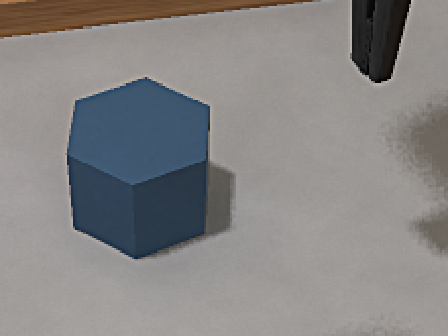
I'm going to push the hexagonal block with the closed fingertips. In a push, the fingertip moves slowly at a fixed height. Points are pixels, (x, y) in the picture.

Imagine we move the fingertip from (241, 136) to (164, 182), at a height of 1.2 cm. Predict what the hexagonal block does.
It slides, and turns clockwise by about 15° (seen from above).
